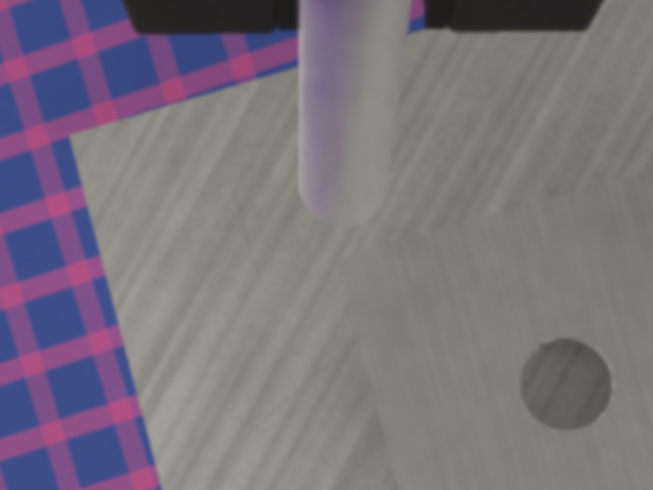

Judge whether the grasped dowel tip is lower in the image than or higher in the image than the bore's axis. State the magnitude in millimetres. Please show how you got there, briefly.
Tip at (342, 190), bore at (567, 383)
Gap along the axis ≈ 16.5 mm
Pushed straight in, it lands at (352, 230)
Its miss has a component of 156.3 px up in the image
Scale that way ≈ 9.78 px/mm
Offset = 156.3 / 9.78 = 16.0 mm
So: 16.0 mm higher

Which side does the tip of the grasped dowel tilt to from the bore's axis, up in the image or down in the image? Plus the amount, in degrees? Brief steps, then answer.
Tip at (342, 190)
20 mm back along its center line: (350, 72)
If it were straight, that would be at (327, 125)
The difference has a component of 54.9 px up in the image
At about 12.78 px/mm, that's 54.9 / 12.78 = 4.3 mm
Its tail end leans asin(4.3 / 20) = 12° that way, so its tip points down in the image
So: 12 degrees down

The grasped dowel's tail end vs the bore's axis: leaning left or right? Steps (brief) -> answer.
Tip at (342, 190)
20 mm back along its center line: (350, 72)
If it were straight, that would be at (327, 125)
The difference has a component of 22.1 px right
At about 12.83 px/mm, that's 22.1 / 12.83 = 1.7 mm
Its tail end leans asin(1.7 / 20) = 5° that way, so its tip points left
So: Right

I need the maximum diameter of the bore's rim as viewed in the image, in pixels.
94

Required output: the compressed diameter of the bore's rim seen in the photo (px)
92

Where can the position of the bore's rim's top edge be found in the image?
(567, 337)

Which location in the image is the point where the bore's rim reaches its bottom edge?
(567, 430)

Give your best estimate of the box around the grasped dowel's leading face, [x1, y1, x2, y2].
[309, 160, 376, 221]

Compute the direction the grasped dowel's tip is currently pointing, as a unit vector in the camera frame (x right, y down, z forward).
[0.00, 0.23, 0.97]

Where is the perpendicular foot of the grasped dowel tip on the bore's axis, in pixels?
(584, 362)

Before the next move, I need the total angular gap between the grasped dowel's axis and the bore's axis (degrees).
13
